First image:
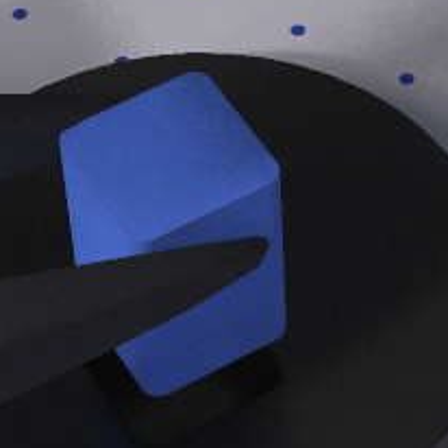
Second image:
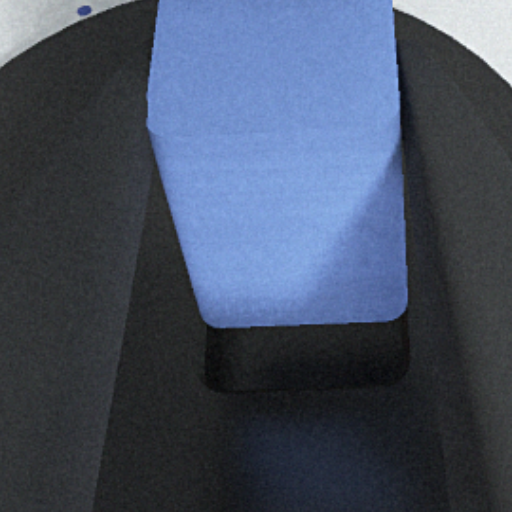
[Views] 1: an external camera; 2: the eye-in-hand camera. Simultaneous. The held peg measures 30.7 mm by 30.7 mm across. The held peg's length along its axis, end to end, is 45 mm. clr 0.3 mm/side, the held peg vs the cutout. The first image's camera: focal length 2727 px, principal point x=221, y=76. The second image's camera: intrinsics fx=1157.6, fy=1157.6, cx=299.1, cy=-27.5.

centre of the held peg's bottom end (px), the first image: x=182, y=310
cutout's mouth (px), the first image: x=177, y=357
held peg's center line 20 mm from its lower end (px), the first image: x=176, y=244
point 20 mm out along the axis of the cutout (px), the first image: x=172, y=294
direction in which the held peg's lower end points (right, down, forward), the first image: [0.04, 0.67, 0.74]
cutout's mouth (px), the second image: x=303, y=292
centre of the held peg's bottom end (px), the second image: x=303, y=233
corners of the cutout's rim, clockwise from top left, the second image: x=213, y=215, x=394, y=207, x=405, y=380, x=201, y=388
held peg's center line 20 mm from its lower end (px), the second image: x=291, y=155
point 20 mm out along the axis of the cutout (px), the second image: x=292, y=224
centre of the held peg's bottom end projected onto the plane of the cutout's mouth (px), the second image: x=311, y=285
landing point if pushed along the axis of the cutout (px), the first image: x=186, y=359
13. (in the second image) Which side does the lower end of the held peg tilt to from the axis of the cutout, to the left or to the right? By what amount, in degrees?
0 degrees
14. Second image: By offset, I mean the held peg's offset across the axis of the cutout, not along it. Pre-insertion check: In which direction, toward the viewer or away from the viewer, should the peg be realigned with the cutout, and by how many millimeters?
Toward the viewer, 1.0 mm
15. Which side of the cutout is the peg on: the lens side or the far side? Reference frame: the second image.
the far side
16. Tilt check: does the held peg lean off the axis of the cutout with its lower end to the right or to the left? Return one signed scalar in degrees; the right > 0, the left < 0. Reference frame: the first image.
0
